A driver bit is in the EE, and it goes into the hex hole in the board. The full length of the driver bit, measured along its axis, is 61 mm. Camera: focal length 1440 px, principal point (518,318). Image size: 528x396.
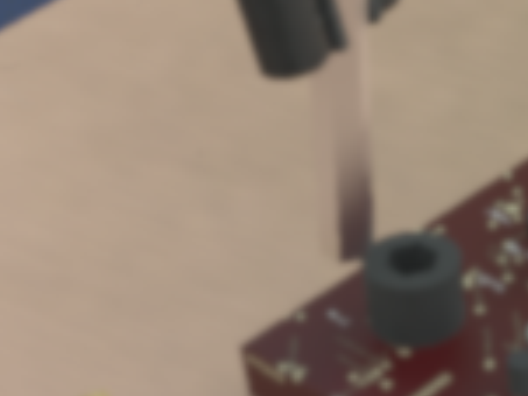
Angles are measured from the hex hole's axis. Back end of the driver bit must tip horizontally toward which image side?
Left
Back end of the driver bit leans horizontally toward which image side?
Right
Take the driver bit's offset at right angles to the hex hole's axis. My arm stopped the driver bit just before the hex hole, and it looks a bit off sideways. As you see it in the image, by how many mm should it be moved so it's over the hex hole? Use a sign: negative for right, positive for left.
-10.3 mm
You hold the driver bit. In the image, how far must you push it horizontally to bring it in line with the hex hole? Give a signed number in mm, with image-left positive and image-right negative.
-10.3 mm
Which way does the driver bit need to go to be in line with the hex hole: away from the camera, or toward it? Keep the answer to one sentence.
It needs to go toward the camera.
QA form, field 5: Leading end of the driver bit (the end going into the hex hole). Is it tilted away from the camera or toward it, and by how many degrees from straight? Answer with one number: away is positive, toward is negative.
-3°
